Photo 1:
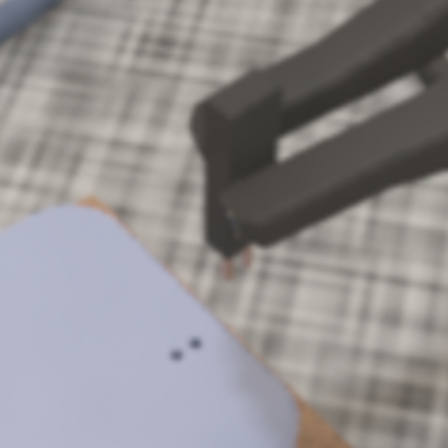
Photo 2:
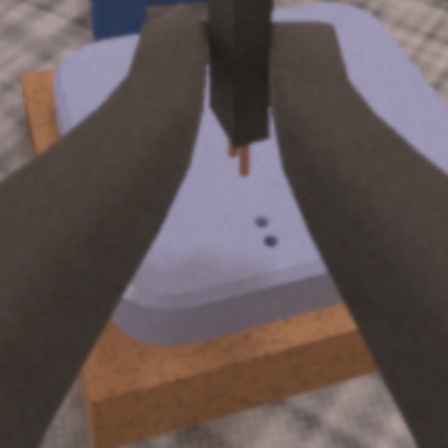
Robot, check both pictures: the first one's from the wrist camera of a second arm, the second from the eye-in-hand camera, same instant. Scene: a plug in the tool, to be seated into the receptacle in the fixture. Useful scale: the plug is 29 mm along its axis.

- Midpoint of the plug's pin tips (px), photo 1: (237, 270)
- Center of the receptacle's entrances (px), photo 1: (186, 348)
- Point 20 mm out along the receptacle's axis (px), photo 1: (183, 250)
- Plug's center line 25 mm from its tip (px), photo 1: (242, 117)
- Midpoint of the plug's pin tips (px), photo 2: (238, 162)
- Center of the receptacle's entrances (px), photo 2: (266, 230)
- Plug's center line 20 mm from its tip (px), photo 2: (239, 29)
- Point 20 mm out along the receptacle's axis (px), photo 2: (271, 118)
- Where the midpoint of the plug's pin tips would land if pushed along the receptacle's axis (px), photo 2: (236, 265)
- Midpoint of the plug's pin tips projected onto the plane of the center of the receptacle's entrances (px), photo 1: (234, 358)
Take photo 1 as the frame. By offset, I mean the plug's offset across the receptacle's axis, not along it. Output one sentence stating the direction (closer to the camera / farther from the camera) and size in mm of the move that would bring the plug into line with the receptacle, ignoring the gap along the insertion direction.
Move it 1.8 mm farther from the camera.
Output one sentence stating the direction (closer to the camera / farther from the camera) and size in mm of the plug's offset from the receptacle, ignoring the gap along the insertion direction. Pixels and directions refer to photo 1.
The plug is 1.8 mm closer to the camera.
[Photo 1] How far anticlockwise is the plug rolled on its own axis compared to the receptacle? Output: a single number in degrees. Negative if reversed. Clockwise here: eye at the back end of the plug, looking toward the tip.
4
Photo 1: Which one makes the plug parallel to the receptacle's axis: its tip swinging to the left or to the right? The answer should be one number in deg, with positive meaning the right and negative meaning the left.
0
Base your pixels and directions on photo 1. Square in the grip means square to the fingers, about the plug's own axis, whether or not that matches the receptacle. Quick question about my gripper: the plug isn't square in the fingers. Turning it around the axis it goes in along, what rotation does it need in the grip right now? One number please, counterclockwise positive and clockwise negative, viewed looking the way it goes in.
-23°
